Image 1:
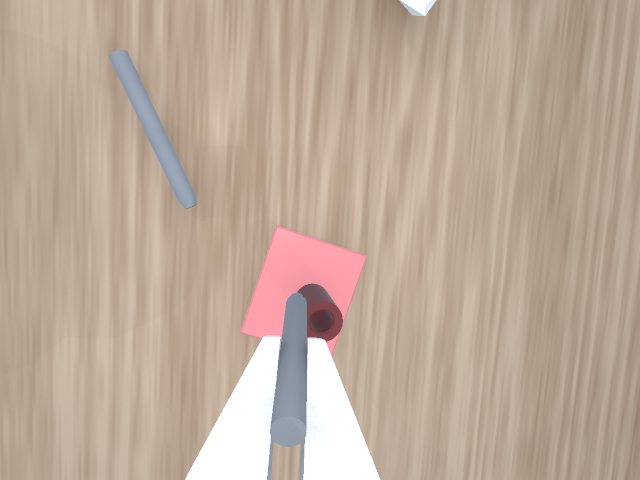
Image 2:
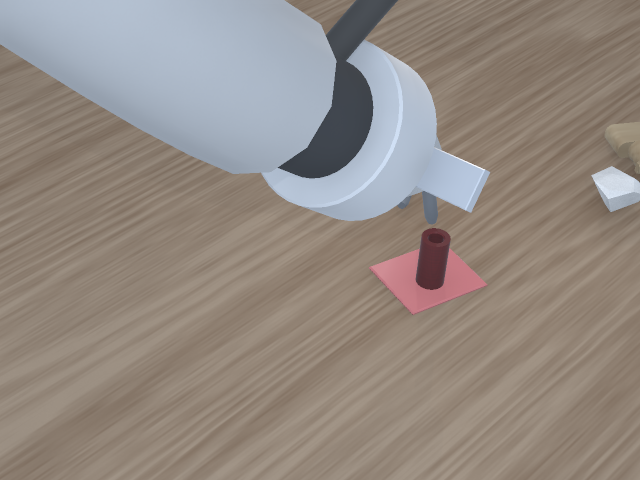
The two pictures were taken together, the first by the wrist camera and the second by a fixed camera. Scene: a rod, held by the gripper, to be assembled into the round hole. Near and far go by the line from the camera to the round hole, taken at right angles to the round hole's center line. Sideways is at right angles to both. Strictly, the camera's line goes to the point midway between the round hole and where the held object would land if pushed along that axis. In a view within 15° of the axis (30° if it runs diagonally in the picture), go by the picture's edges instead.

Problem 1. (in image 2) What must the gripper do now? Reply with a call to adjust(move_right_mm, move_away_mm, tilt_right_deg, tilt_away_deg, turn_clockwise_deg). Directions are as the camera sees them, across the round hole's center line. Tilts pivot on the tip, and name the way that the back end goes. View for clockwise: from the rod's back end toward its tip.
adjust(3.3, -11.9, 10, 5, 0)
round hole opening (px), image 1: [321, 321]
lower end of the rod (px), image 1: [296, 298]
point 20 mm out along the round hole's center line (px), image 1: [331, 341]
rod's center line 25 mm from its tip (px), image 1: [294, 335]
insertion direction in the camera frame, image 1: [-0.13, -0.10, 0.99]
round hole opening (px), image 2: [436, 237]
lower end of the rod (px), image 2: [431, 221]
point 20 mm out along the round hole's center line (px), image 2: [440, 206]
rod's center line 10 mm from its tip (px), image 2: [430, 207]
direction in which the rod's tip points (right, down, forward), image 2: [0.14, 0.72, 0.68]
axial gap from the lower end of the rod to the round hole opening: 1 mm
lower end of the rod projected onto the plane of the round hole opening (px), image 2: [431, 222]
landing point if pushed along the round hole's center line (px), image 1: [296, 298]
